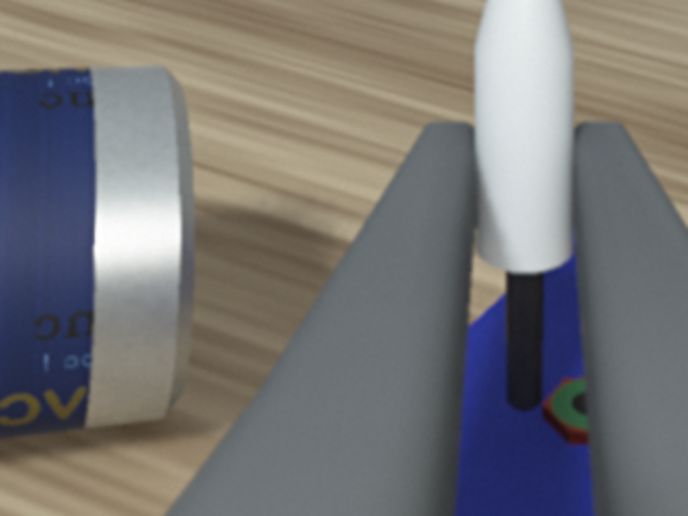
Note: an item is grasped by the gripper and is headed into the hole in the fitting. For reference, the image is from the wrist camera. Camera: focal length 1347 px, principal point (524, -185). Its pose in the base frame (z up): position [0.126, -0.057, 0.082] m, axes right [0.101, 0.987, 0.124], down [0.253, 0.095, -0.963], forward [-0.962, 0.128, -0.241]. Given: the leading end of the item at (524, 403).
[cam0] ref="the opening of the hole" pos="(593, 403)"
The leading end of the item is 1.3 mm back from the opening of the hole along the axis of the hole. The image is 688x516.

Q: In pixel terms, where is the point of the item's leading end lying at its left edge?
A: (511, 403)
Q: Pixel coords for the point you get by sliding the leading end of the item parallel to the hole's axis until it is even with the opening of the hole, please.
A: (524, 414)
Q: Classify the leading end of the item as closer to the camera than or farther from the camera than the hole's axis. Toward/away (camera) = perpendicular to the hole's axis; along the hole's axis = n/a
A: closer
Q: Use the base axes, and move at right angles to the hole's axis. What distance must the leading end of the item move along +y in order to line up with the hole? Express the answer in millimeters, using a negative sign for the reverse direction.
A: 7.6
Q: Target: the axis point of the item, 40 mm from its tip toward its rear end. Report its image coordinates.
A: (524, 47)
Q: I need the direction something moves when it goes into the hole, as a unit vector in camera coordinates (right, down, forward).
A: [0.00, 0.98, 0.18]
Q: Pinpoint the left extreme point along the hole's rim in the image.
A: (571, 403)
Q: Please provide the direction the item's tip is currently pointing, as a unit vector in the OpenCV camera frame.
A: [0.00, 0.98, 0.18]
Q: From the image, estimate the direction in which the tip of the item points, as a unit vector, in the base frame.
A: [0.08, 0.12, -0.99]
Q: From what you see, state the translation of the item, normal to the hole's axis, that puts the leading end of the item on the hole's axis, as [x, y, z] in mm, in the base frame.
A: [-1.1, 7.6, 0.8]
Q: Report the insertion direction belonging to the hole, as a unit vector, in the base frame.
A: [0.08, 0.12, -0.99]
